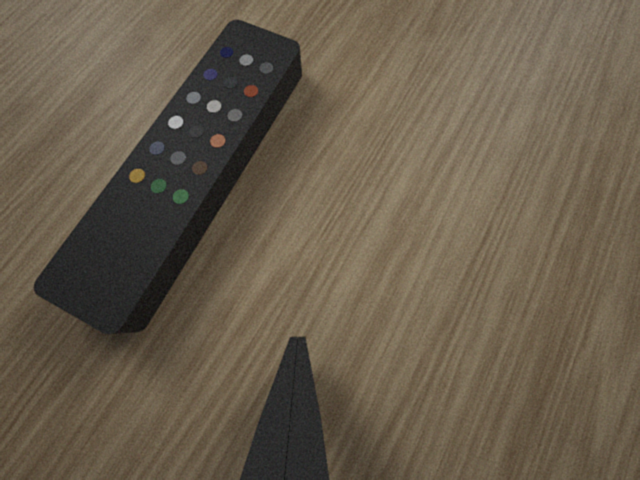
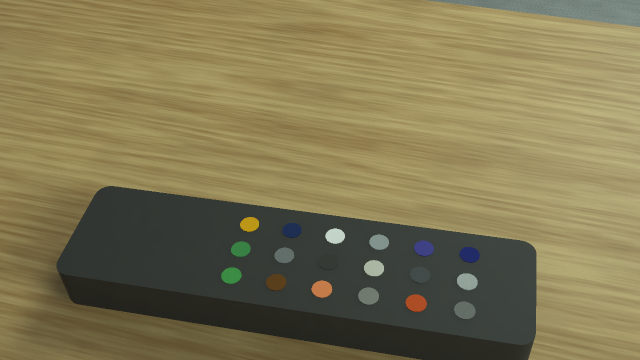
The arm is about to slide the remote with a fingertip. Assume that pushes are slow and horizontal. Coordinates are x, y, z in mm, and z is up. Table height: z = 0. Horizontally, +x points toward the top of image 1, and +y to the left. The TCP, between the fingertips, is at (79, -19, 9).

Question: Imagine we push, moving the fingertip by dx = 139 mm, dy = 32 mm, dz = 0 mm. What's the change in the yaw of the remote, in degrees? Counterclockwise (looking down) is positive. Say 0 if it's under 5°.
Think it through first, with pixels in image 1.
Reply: The push goes from (298, 351) to (246, 80).
In image 1, it goes mostly up.
The center of mass is at (191, 161).
The push's line passes right of the center of mass.
Pushing up, right of the center of mass, turns it counterclockwise.
Answer: 15
